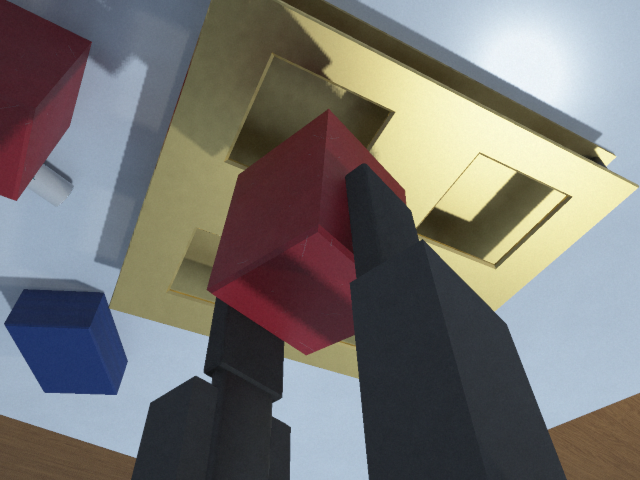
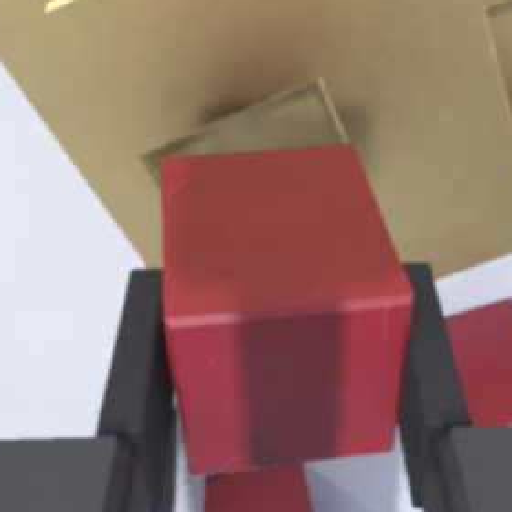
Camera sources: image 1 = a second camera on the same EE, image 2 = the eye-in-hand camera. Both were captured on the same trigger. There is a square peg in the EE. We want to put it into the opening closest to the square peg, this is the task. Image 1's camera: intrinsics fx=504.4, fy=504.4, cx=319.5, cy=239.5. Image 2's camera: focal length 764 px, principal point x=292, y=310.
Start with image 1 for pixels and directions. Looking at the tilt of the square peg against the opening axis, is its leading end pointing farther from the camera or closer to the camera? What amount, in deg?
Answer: 3° closer
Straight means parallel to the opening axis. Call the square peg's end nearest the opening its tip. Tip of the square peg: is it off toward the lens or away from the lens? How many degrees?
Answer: Toward the lens, 3°
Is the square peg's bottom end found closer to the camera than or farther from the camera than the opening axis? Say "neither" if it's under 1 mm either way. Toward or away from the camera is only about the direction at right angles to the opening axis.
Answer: farther
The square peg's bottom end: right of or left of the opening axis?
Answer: right
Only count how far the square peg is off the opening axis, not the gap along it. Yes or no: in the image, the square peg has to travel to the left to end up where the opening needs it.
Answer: Yes
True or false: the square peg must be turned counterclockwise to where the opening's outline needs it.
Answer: True
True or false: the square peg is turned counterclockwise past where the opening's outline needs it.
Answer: False
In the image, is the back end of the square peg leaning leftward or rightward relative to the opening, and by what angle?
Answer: Leftward, 3°
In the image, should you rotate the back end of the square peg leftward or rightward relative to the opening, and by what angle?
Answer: Rightward, 3°
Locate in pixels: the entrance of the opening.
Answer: x=306, y=137
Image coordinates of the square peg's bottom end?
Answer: x=322, y=180
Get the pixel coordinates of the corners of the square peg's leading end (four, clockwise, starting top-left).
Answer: x=243, y=173, x=328, y=111, x=400, y=187, x=316, y=235
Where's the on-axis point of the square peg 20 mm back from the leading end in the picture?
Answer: x=317, y=228
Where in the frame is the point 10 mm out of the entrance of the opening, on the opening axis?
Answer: x=305, y=155
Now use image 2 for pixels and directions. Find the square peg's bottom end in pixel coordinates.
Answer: x=260, y=226
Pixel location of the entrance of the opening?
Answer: x=268, y=194
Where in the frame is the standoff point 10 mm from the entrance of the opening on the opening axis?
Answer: x=270, y=221
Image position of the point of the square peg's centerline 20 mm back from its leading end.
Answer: x=273, y=293
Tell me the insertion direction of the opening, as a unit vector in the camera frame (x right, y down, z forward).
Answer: [-0.06, -0.66, 0.75]
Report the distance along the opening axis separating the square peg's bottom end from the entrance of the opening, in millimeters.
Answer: 19.0
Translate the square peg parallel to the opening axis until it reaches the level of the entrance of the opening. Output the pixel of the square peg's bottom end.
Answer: x=257, y=174
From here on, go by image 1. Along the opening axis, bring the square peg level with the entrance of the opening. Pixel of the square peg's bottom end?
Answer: x=321, y=144
